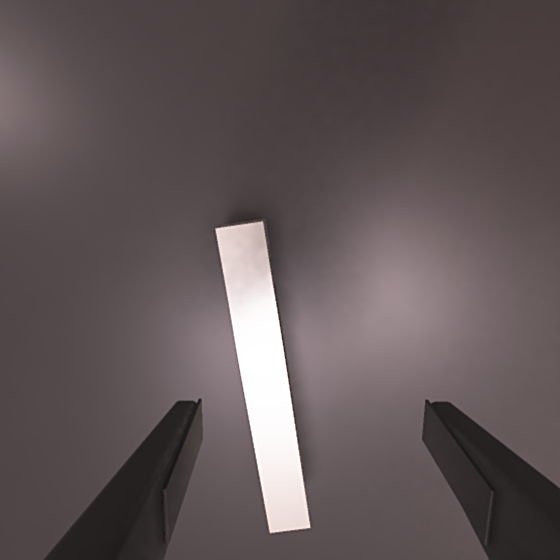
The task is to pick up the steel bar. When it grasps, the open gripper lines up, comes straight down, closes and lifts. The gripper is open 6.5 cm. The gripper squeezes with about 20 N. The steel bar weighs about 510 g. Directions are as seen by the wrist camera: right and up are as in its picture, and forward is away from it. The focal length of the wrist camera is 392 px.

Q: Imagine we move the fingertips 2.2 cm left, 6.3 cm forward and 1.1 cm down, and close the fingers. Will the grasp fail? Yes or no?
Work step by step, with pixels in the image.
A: Open fingertips: (181, 393) and (323, 393)
Their height above the table: 1.0 cm
Way in: clear.
The fingers overlap it by 1.7 cm from their tips.
Width at the pads: 1.8 cm
Once gripped, the pads press on it head-on.
Weight: about 510 g
Center of mass: (267, 376), 1.1 cm horizontally from the middle of where it's gripped
The pads can hold that.
Answer: No

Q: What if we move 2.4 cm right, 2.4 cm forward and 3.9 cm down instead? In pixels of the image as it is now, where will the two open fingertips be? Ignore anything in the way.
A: (282, 503) and (464, 504)

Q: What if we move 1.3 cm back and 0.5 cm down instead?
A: (192, 455) and (441, 457)

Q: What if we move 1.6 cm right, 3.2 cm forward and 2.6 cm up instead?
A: (261, 320) and (434, 321)
